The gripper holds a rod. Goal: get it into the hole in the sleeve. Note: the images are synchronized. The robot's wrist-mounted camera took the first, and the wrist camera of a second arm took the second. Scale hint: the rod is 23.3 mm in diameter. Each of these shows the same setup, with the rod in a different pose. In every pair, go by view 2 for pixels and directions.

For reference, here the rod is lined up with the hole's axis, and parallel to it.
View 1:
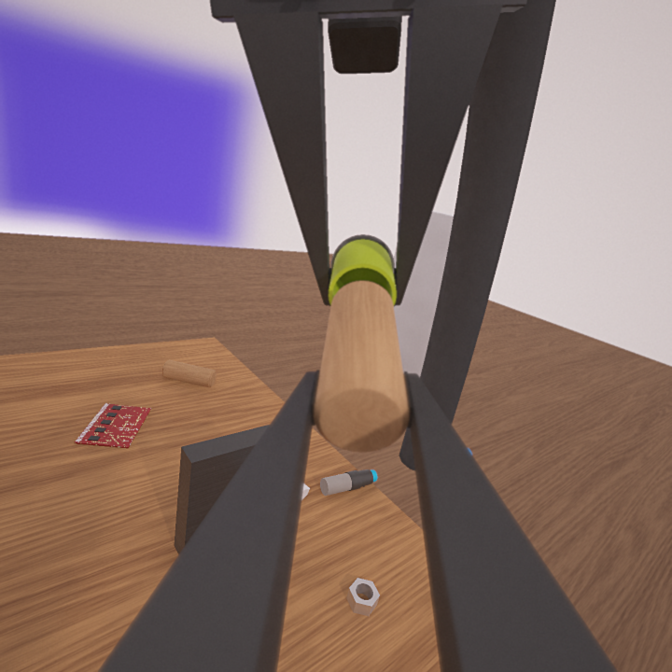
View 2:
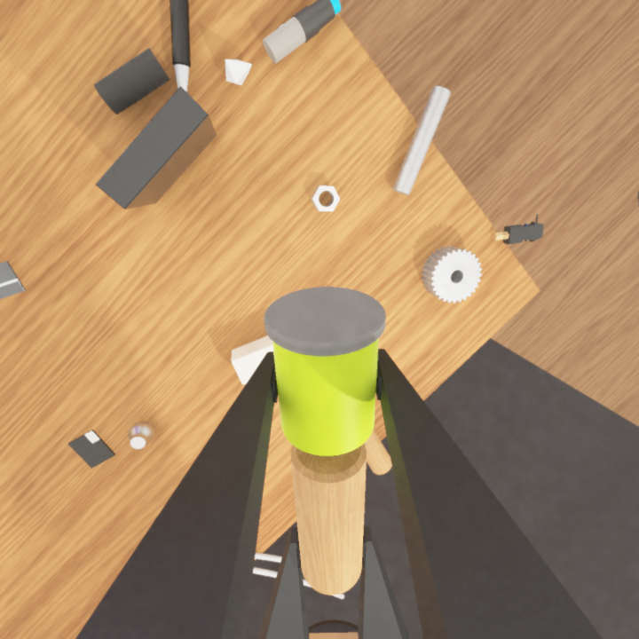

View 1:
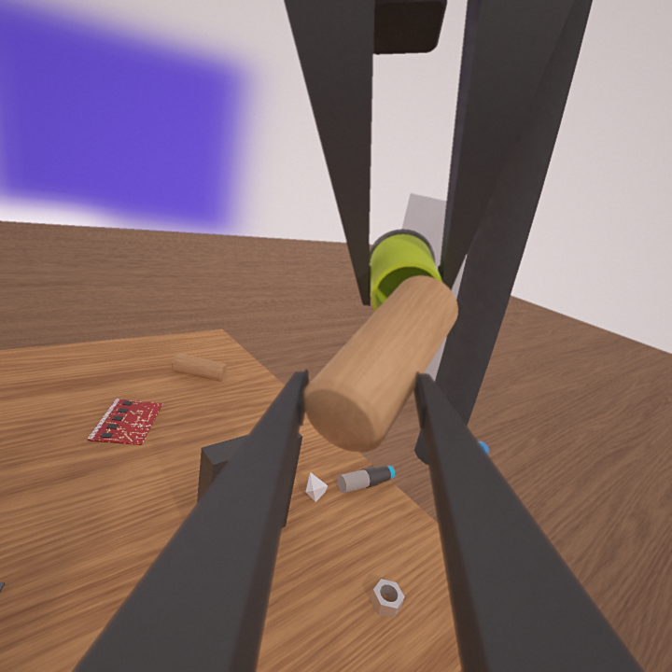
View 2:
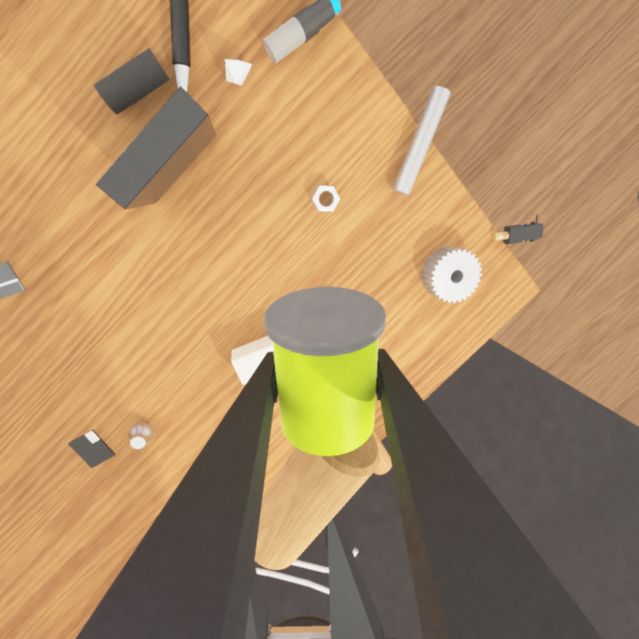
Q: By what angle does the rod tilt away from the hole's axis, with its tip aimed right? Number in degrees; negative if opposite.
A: +27
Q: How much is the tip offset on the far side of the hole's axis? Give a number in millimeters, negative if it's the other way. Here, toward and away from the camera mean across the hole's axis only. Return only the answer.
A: -0.3
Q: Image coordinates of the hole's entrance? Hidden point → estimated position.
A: (327, 419)
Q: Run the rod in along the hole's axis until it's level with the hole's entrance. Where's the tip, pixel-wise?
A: (348, 420)
